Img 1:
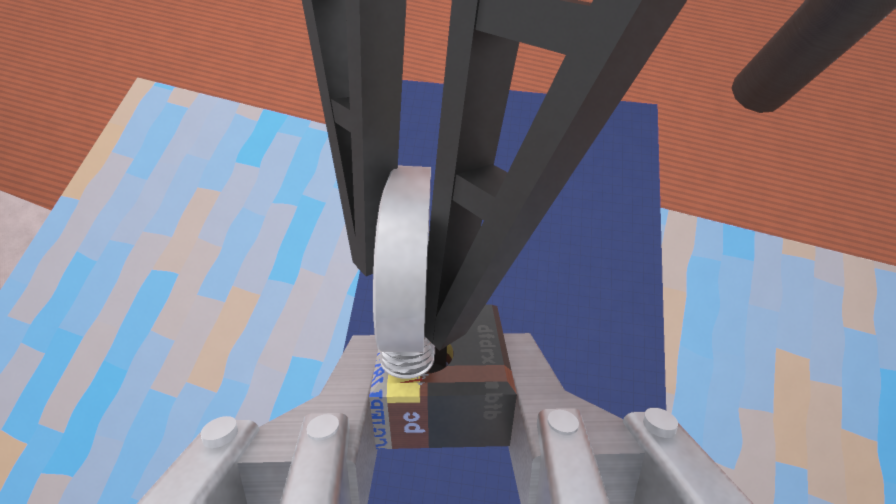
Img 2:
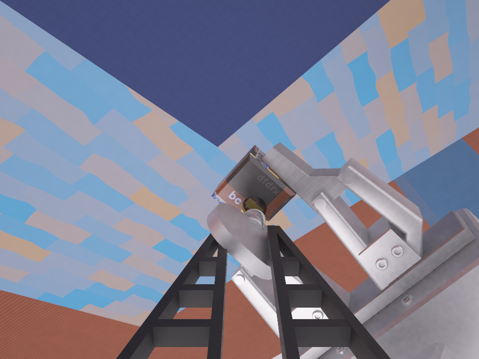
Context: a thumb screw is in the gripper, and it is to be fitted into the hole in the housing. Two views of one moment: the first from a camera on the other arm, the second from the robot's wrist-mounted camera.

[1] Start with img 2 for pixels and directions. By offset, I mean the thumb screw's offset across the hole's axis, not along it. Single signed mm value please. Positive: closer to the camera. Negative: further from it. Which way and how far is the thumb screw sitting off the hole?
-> -4
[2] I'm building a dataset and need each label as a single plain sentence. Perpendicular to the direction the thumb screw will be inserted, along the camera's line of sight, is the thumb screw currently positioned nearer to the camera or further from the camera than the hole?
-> It is positioned further from the camera.
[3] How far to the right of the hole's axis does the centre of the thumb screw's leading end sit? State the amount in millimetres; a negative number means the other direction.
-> +2
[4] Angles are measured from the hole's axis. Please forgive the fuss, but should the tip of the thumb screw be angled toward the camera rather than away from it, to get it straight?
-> Yes
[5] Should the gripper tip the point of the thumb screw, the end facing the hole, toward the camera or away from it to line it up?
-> Toward the camera
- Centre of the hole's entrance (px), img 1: (426, 353)
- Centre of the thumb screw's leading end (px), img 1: (407, 359)
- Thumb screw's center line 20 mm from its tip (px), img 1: (408, 264)
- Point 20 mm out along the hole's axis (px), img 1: (423, 263)
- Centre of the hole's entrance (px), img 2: (254, 207)
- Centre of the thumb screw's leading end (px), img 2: (254, 219)
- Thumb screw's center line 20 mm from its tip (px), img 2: (247, 238)
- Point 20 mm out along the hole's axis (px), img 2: (246, 228)
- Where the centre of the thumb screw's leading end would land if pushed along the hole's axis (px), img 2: (254, 217)
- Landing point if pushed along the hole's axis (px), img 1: (407, 365)
